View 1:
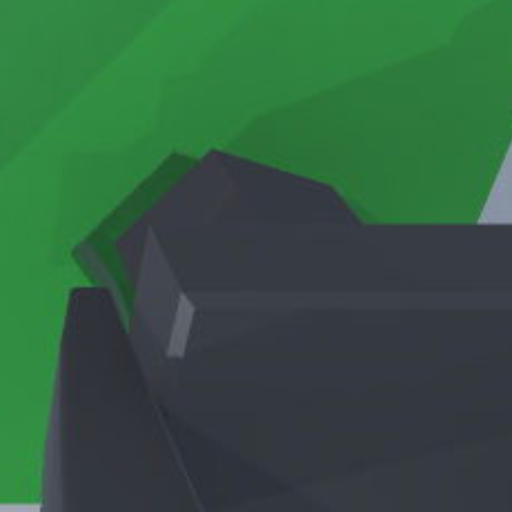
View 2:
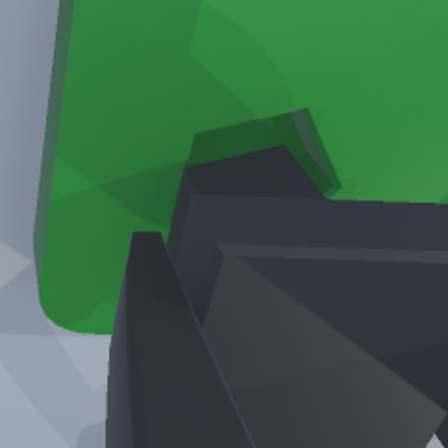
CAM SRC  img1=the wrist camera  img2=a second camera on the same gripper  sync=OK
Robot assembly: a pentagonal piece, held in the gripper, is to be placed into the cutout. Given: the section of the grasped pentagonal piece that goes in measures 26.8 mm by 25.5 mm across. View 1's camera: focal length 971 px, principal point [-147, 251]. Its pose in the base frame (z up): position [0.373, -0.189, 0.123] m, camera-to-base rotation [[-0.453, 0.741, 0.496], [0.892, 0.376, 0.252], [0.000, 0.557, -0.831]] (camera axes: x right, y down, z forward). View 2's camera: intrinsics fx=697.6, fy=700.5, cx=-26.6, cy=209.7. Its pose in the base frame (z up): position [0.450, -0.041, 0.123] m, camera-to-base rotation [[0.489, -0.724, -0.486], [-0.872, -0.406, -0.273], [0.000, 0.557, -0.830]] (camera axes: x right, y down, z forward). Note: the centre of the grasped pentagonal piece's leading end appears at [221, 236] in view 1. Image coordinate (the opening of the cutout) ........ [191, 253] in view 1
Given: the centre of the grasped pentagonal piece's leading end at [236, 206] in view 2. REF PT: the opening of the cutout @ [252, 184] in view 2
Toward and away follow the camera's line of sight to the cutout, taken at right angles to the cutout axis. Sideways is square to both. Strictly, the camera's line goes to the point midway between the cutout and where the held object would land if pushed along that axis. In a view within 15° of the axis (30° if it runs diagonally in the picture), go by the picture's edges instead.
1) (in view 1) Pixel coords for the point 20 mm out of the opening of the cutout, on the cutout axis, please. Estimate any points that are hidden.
[242, 350]
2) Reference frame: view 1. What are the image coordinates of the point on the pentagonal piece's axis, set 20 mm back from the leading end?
[278, 334]
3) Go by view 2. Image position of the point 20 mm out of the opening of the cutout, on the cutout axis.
[295, 252]
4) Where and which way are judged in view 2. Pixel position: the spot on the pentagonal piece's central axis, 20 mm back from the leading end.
[276, 277]
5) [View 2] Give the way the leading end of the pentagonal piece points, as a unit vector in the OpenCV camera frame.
[0.00, -0.56, 0.83]
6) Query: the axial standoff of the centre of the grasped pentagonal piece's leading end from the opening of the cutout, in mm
2
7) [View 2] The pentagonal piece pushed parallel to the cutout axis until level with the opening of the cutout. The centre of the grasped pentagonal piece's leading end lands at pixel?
[233, 201]
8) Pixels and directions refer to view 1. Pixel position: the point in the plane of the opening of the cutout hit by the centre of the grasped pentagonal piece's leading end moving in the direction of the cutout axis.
[217, 229]
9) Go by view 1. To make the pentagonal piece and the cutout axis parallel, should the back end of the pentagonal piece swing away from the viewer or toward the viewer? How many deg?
0°
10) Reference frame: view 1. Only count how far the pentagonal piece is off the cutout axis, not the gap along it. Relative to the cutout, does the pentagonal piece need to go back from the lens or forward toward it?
Back from the lens, 2 mm.
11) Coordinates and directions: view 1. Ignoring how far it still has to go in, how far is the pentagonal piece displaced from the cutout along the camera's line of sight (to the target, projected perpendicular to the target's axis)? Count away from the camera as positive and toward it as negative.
-2 mm
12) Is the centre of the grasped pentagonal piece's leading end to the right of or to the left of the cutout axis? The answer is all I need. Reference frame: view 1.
right
